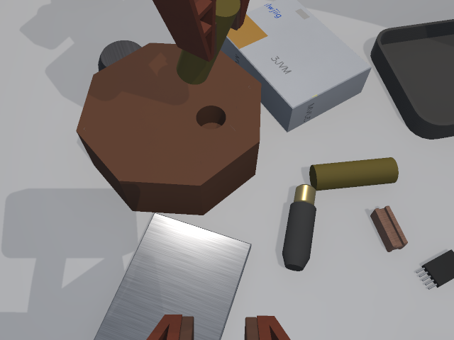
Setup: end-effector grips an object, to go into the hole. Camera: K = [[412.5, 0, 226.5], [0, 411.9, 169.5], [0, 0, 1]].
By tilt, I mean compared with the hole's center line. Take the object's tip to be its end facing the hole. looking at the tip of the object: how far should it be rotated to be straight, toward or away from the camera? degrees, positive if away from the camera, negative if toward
-12°
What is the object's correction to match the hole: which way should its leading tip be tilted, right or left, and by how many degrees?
Right, 16 degrees
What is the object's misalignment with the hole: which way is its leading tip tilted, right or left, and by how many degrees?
Left, 16 degrees
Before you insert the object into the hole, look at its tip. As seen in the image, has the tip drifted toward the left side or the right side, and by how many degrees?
The left side, 16 degrees
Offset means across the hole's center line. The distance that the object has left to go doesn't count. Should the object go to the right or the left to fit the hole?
It should go to the right.
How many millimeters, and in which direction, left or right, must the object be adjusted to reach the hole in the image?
8.4 mm, right
